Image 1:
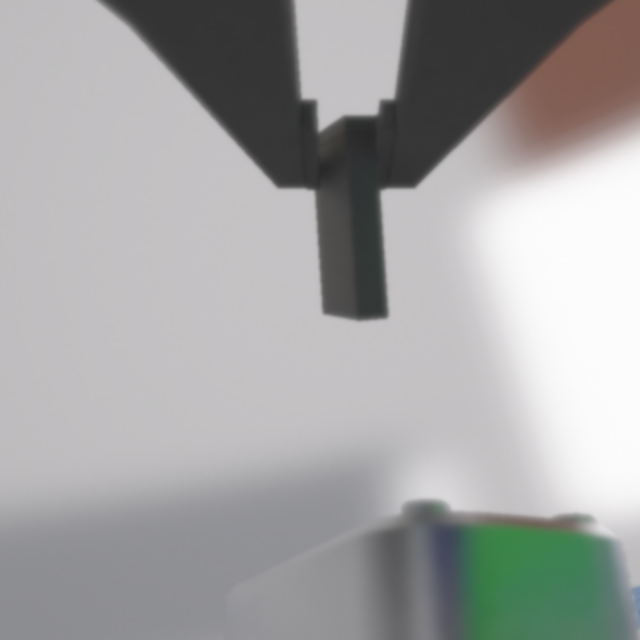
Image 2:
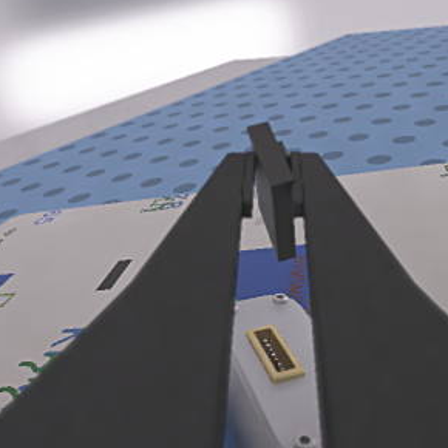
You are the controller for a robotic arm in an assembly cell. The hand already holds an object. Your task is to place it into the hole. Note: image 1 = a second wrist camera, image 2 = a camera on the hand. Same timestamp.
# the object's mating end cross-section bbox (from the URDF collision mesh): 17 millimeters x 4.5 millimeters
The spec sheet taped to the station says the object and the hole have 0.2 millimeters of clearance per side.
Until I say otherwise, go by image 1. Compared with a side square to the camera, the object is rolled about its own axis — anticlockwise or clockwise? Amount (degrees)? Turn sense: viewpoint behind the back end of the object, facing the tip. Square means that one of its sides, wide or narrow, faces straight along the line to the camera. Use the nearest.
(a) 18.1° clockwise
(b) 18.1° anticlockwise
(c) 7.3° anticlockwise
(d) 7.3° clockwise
b
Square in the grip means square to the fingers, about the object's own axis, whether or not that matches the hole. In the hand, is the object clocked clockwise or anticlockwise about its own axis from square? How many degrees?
16.9° anticlockwise
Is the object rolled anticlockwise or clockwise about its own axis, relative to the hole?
Clockwise
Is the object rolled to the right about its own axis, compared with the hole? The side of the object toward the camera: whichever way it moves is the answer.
No
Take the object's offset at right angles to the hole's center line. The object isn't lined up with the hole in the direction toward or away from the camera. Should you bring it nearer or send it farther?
Farther
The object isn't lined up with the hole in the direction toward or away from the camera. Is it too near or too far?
Too near
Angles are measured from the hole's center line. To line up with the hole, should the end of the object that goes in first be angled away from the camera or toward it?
toward
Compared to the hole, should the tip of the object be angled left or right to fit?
Left.
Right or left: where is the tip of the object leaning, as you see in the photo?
right
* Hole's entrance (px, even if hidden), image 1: [350, 557]
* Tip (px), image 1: [353, 316]
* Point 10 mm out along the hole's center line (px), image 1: [349, 472]
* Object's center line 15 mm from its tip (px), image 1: [346, 210]
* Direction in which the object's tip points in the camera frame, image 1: [0.06, 1.00, -0.03]
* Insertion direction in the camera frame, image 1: [0.00, 0.85, -0.53]
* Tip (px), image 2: [276, 231]
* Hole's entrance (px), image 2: [273, 348]
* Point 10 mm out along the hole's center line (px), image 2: [273, 311]
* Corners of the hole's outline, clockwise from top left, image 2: [252, 331], [270, 327], [296, 367], [277, 372]
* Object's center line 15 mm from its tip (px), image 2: [272, 189]
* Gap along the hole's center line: 31.3 mm
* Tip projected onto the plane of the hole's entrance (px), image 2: [276, 352]
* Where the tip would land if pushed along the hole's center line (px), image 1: [357, 554]
